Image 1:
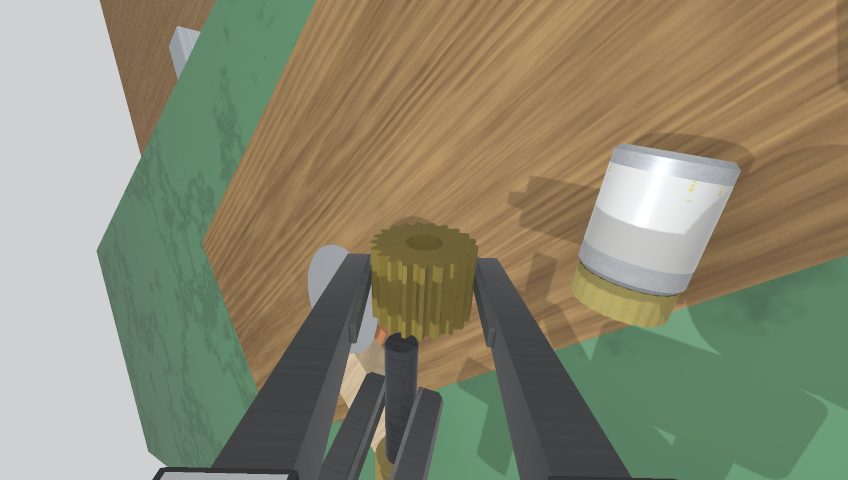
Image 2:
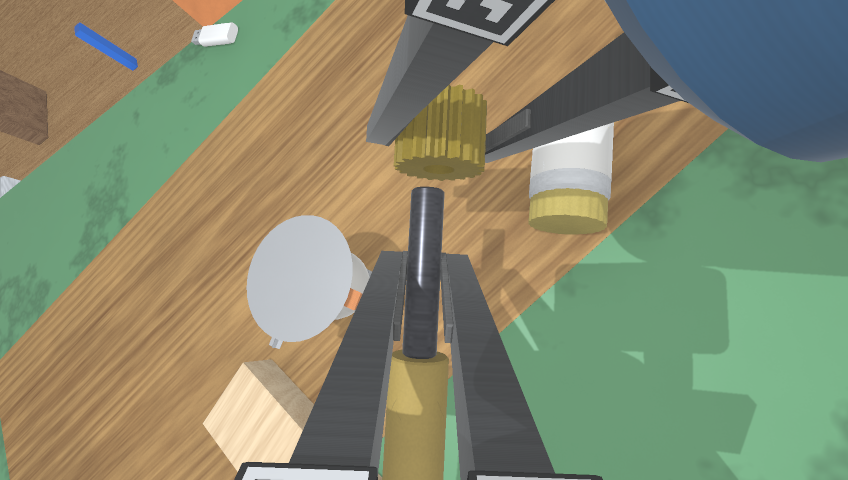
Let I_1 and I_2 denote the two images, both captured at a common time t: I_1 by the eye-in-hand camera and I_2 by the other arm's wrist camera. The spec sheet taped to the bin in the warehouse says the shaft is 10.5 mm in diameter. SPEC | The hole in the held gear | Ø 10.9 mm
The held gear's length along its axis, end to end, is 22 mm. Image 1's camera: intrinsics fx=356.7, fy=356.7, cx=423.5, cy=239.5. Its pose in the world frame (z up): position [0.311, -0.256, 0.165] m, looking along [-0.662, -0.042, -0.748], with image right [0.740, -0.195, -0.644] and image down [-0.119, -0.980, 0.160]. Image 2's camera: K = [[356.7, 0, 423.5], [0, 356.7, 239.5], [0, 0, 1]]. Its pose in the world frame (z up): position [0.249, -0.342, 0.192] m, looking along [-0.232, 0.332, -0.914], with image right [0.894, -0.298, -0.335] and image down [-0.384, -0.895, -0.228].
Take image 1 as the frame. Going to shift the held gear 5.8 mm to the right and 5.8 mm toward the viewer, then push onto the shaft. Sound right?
No. That move goes the wrong way. Move the held gear 5.8 mm to the left and 5.8 mm toward the viewer. Then slide it straight on.
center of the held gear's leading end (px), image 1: [421, 307]
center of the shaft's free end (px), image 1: [401, 341]
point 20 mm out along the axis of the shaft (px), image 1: [402, 286]
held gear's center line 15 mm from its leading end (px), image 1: [423, 265]
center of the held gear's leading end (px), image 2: [438, 169]
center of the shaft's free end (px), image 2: [428, 189]
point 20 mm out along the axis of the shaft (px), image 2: [431, 128]
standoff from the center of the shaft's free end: 8.8 mm
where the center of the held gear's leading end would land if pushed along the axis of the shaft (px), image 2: [437, 195]
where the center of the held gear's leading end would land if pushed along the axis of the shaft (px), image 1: [420, 330]
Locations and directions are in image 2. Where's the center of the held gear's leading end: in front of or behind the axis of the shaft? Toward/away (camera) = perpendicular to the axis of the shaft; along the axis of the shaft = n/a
behind
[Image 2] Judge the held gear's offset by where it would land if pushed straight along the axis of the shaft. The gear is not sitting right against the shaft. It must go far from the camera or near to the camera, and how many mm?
Near to the camera, by 7.5 mm.
